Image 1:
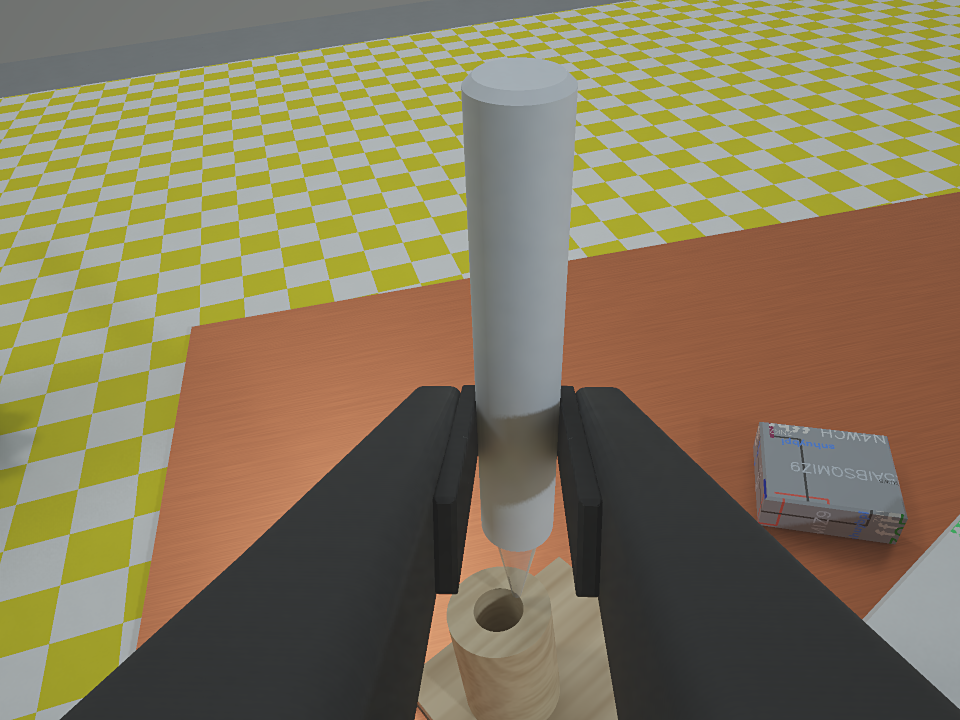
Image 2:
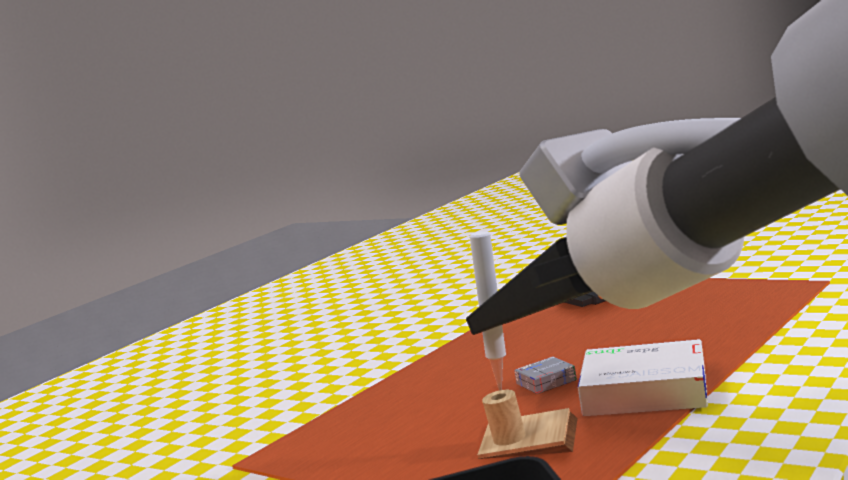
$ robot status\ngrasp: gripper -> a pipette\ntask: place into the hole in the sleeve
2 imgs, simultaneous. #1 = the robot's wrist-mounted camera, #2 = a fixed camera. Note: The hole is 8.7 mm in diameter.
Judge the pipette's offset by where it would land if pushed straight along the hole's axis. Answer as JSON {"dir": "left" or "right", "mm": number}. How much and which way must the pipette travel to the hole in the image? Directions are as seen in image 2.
{"dir": "left", "mm": 2}

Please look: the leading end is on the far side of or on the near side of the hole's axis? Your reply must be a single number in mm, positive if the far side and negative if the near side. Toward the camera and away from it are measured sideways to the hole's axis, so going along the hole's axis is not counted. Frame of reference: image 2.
+3

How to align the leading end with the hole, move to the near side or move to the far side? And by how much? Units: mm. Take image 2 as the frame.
Near side, 3 mm

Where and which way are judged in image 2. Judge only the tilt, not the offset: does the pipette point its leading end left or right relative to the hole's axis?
Left

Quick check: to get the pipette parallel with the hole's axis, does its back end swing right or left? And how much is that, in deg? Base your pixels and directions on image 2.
Left, 7°
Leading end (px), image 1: x=516, y=593
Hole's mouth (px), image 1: x=498, y=609
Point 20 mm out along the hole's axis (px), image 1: x=484, y=531
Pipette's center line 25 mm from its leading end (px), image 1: x=517, y=500
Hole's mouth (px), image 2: x=498, y=396
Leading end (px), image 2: x=500, y=390
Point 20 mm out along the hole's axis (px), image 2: x=489, y=362
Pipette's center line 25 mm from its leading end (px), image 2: x=494, y=346
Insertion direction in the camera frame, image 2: [0.26, 0.95, 0.18]
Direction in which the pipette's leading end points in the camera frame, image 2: [0.14, 0.97, 0.19]
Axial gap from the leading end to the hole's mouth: 2 mm
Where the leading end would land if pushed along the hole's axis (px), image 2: x=501, y=393
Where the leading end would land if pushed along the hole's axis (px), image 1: x=517, y=601

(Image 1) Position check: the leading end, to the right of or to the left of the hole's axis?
Right

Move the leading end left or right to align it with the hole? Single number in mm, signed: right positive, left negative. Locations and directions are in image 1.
-4
